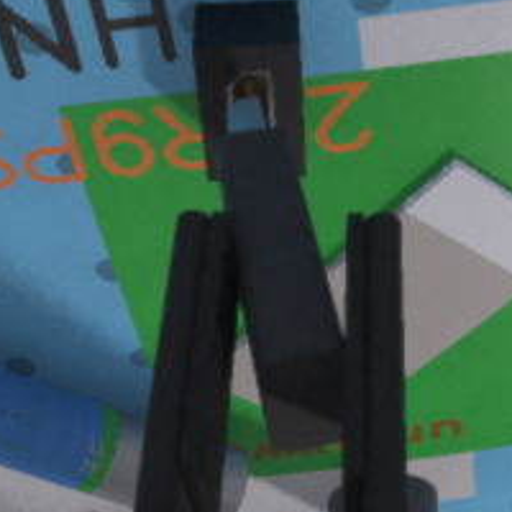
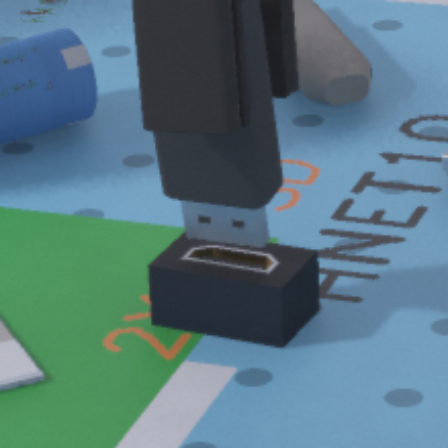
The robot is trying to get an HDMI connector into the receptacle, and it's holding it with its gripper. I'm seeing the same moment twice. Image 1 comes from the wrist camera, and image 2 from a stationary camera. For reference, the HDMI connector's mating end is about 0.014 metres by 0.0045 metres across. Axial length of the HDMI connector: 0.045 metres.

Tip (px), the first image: (245, 136)
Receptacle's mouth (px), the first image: (251, 116)
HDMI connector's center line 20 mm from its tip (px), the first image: (268, 239)
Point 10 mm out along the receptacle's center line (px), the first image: (252, 163)
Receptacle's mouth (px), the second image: (232, 257)
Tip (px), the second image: (230, 236)
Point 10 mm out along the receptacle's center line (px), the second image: (230, 202)
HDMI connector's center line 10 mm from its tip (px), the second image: (222, 184)
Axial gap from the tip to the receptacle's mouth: 3.3 mm
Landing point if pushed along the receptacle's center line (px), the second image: (231, 254)
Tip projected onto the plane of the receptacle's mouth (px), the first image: (245, 120)
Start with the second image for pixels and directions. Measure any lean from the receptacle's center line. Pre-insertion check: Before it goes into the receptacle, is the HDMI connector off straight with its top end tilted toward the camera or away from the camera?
Its top end is tilted 7° toward the camera.
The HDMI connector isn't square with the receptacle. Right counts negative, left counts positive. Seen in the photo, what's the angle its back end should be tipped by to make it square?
-5°
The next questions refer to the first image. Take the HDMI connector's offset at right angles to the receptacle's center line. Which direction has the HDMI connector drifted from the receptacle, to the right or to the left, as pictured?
It has drifted to the left.
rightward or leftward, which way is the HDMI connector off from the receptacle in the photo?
leftward
